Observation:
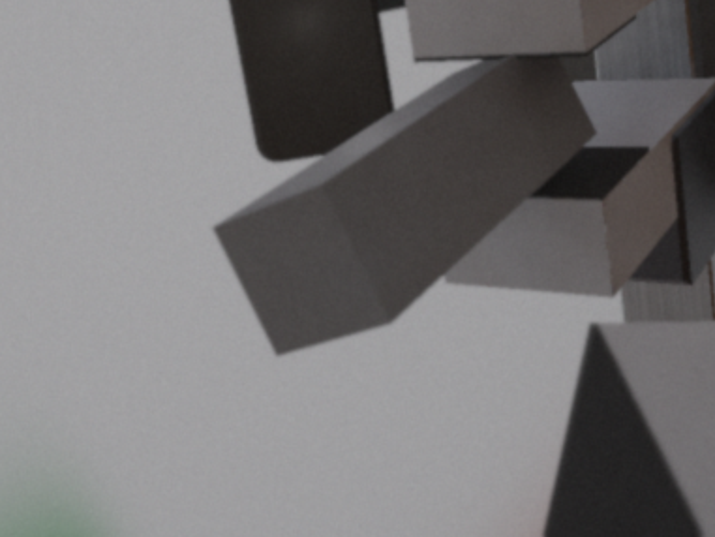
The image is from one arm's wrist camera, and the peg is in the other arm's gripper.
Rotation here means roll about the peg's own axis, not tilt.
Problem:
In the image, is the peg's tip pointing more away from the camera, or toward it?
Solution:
Toward
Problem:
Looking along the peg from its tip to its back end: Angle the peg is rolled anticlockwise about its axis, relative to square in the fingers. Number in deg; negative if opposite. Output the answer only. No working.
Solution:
20.4
